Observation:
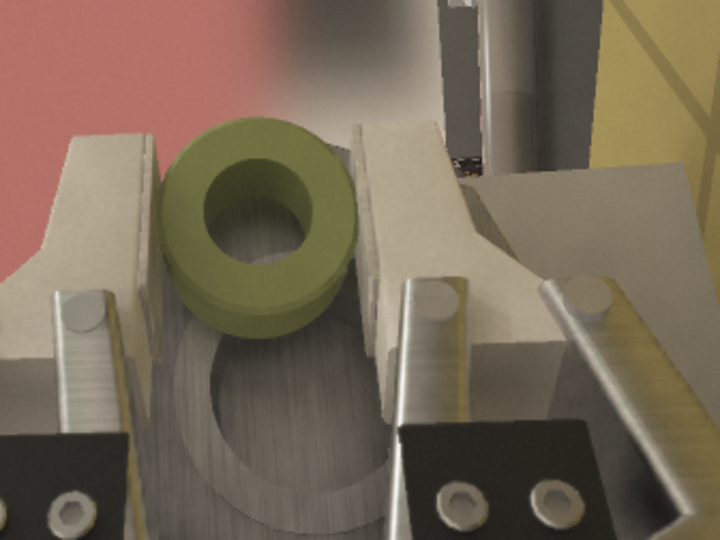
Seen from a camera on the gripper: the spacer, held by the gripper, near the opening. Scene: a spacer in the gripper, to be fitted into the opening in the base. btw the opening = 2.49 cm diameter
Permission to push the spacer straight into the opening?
No. Tilt the spacer's back end 2° left, pivoting on its leading end. Move the spacer 6.2 mm right and 17.4 mm down in the image. Then guide it straight in.
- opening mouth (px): (309, 385)
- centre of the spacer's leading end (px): (256, 244)
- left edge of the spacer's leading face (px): (164, 245)
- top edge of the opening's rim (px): (305, 285)
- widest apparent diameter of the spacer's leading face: 186 px
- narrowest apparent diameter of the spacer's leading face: 180 px
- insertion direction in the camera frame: [0.08, 0.42, 0.90]
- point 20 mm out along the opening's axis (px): (312, 358)
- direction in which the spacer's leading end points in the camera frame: [0.04, 0.42, 0.91]

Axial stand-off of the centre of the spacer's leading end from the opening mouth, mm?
Can't tell exactly when looking along the axis: about 0 to 10 mm. A look from the side would help.
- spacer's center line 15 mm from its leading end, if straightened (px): (252, 211)
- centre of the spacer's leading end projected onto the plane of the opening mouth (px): (256, 248)
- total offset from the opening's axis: 18.4 mm
